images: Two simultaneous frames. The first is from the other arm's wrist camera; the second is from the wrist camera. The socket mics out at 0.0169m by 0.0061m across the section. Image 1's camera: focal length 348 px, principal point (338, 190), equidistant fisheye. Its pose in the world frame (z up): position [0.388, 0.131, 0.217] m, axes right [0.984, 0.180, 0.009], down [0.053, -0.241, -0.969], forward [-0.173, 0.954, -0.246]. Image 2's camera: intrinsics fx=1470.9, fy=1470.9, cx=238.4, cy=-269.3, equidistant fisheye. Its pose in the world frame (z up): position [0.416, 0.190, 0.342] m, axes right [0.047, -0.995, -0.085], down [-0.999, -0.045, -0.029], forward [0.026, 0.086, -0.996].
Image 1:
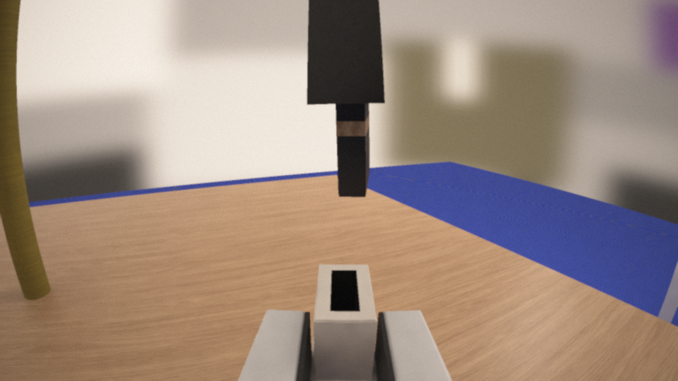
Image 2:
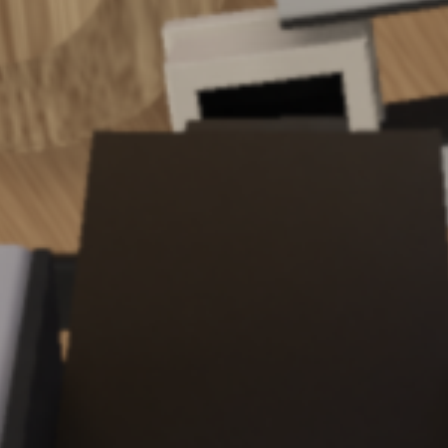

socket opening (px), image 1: (344, 288)
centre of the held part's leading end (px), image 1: (355, 185)
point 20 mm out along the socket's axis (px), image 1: (346, 205)
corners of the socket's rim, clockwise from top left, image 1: (331, 270), (356, 270), (360, 311), (330, 311)
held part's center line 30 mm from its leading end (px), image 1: (352, 30)
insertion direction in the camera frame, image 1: [-0.01, 0.95, 0.30]
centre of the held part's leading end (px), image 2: (267, 141)
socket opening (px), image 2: (272, 106)
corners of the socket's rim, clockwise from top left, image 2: (195, 89), (342, 70), (349, 122), (202, 141)
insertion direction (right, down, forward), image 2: [0.03, 0.04, 1.00]
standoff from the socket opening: 24.4 mm
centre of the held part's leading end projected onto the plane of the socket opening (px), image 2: (270, 91)
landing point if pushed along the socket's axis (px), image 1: (352, 289)
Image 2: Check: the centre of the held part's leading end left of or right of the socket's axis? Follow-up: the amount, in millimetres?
left, 0.2 mm
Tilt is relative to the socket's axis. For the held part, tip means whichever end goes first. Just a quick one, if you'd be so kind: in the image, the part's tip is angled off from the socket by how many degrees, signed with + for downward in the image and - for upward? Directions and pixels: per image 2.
-2°
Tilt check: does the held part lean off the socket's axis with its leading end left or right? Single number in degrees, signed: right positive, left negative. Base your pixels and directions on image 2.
-1
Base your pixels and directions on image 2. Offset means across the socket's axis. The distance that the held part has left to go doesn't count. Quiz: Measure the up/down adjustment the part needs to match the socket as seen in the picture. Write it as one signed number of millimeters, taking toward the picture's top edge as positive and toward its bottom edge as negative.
-1.8 mm
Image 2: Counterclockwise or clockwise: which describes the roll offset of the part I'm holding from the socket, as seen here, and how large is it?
Clockwise, 7°.
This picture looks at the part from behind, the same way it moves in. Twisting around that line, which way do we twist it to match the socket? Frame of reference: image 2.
Counterclockwise.
